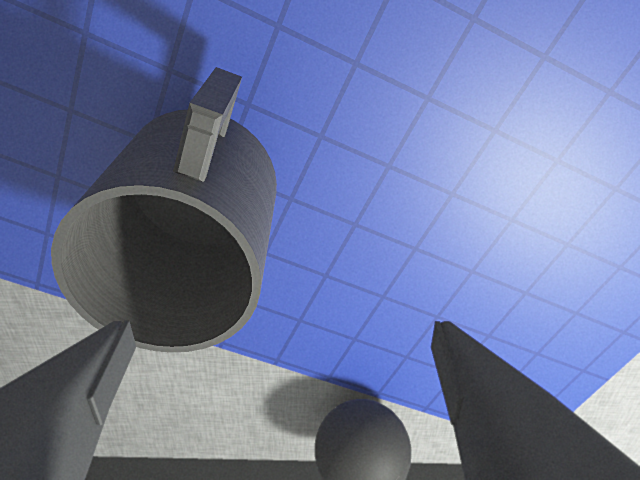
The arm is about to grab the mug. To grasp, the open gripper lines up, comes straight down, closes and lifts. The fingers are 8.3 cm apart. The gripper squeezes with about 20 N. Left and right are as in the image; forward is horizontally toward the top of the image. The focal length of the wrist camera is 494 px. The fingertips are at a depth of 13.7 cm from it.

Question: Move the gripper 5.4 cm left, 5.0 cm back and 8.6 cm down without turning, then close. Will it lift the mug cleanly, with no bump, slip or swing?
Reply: Yes.

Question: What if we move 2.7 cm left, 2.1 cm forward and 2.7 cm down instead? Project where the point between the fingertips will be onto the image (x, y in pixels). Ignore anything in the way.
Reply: [196, 219]

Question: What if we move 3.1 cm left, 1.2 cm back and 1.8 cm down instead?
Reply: [191, 322]

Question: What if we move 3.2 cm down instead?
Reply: [288, 267]

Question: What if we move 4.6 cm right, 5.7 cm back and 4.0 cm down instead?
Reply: [407, 368]

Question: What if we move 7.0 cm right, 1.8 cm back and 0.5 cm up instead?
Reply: [527, 392]

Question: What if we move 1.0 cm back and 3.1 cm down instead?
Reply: [289, 292]

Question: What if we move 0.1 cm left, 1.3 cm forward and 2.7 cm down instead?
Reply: [284, 243]

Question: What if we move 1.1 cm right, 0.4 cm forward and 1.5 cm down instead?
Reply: [320, 287]
